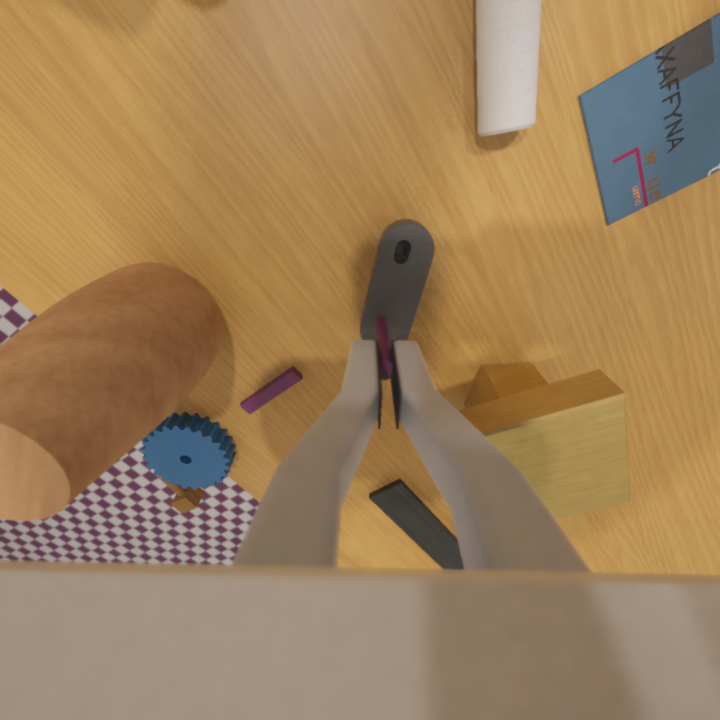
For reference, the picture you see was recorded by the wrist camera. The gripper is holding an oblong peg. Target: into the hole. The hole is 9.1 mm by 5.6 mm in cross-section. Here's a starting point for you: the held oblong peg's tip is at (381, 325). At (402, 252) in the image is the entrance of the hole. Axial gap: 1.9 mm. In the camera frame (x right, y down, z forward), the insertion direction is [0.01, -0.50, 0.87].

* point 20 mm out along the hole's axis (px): (407, 266)
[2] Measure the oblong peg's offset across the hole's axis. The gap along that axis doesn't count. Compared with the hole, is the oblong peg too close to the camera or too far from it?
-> Too far
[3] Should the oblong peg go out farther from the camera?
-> No
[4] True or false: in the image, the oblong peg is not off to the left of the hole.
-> False
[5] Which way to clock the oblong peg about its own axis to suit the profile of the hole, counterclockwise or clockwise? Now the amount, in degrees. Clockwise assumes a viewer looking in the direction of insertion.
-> clockwise, 11°
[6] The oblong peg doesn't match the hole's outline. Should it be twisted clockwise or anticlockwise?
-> clockwise
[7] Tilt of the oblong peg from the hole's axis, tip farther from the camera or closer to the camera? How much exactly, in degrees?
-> closer, 1°
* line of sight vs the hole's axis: 15°
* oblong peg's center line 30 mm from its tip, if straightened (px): (385, 361)
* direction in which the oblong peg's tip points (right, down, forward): [0.01, -0.51, 0.86]
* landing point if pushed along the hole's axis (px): (381, 323)
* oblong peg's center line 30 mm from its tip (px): (384, 363)
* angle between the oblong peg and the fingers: 1°
